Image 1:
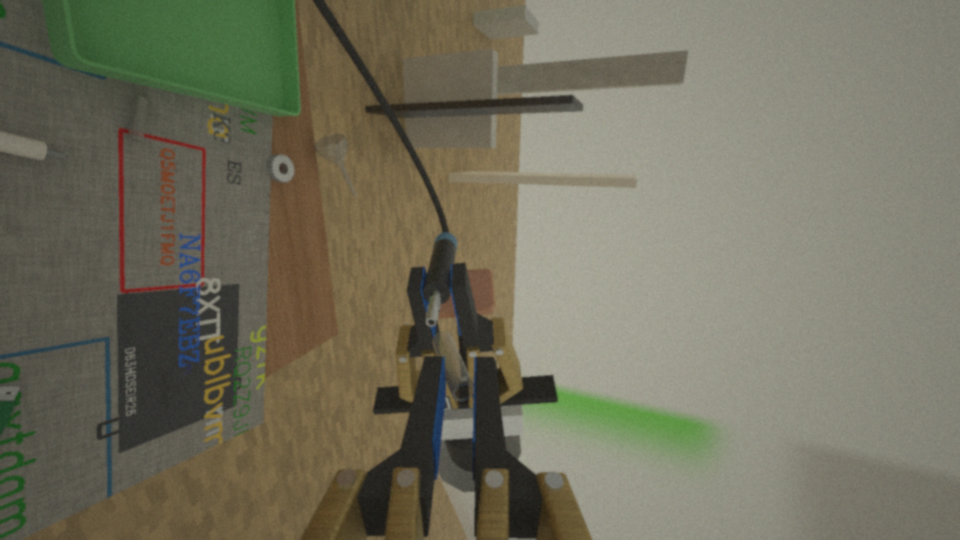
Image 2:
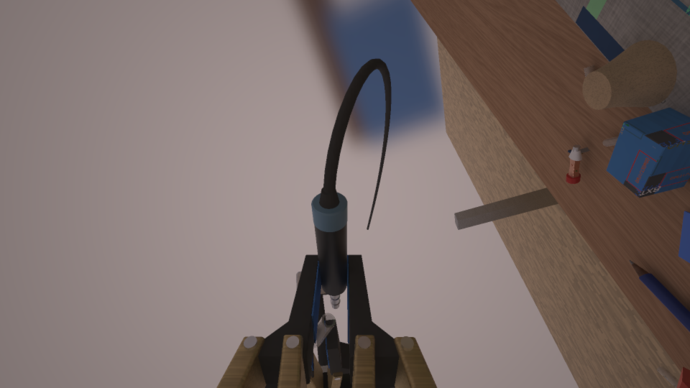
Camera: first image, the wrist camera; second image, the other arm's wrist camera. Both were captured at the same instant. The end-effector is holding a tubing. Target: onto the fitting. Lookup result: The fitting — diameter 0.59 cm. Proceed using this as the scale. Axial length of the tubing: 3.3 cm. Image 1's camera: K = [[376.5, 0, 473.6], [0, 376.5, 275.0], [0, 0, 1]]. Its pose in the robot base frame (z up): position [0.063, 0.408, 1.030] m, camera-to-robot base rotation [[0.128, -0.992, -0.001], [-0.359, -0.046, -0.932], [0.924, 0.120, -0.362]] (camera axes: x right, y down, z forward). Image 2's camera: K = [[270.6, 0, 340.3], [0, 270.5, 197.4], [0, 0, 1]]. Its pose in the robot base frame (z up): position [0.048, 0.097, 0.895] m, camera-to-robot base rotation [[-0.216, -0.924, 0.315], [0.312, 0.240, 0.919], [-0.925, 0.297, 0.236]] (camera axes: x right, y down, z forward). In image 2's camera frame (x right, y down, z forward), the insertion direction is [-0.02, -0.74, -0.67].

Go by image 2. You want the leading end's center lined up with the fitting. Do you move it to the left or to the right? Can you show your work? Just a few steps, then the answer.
Leading end at x=328, y=320, fitting at x=335, y=305
Gap along the axis ≈ 2.8 mm
Pushed straight on, it lands at x=328, y=317
Its miss has a component of 7.9 px to the left
Scale that way ≈ 1.69 px/mm
Offset = 7.9 / 1.69 = 4.7 mm
So: Right

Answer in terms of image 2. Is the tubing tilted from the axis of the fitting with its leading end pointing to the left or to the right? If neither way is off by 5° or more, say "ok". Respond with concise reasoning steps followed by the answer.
Leading end at x=328, y=320
20 mm back along its center line: x=320, y=333
If it were straight, that would be at x=330, y=334
The difference has a component of 10.0 px to the left
At about 1.58 px/mm, that's 10.0 / 1.58 = 6.3 mm
Its rear end leans asin(6.3 / 20) = 18° that way, so its leading end points to the right
So: Right

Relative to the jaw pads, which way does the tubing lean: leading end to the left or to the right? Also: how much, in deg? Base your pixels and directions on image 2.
19° right

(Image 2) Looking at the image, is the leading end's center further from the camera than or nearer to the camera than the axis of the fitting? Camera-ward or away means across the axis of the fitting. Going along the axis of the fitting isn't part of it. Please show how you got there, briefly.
Leading end at x=328, y=320, fitting at x=335, y=305
Gap along the axis ≈ 2.8 mm
Pushed straight on, it lands at x=328, y=317
Its miss has a component of 11.7 px nearer to the camera
Scale that way ≈ 1.65 px/mm
Offset = 11.7 / 1.65 = 7.1 mm
So: Nearer

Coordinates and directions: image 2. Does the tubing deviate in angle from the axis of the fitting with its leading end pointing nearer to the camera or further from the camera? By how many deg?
3° nearer
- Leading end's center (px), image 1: x=441, y=339
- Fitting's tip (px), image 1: x=431, y=322
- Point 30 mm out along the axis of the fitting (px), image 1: x=421, y=371
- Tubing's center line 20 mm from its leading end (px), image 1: x=453, y=368
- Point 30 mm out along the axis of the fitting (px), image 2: x=336, y=326
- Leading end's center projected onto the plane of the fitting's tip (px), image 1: x=442, y=335

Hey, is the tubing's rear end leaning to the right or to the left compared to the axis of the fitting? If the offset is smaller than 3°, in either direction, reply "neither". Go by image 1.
Right
